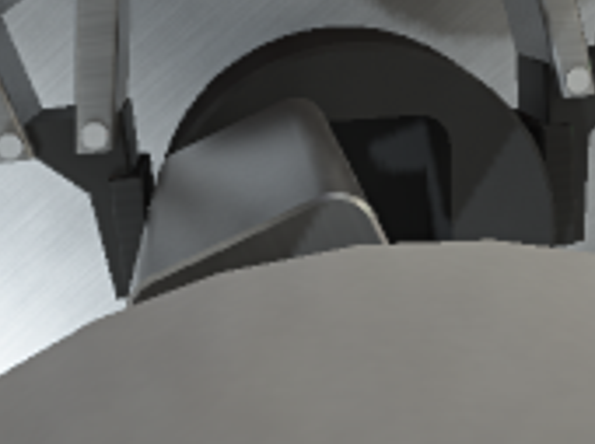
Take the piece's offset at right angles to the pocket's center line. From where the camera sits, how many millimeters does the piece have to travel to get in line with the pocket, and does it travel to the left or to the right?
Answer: 12 mm, to the right
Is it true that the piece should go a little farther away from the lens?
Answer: Yes
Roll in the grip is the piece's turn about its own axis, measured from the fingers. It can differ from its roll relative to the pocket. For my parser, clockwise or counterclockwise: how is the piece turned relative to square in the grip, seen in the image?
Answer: counterclockwise
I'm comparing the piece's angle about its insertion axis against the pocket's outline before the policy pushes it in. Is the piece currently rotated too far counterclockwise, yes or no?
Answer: Yes.
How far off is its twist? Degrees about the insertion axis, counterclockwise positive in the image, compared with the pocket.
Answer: +22.0
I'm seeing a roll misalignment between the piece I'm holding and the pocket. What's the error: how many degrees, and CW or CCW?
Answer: 22.0° CCW
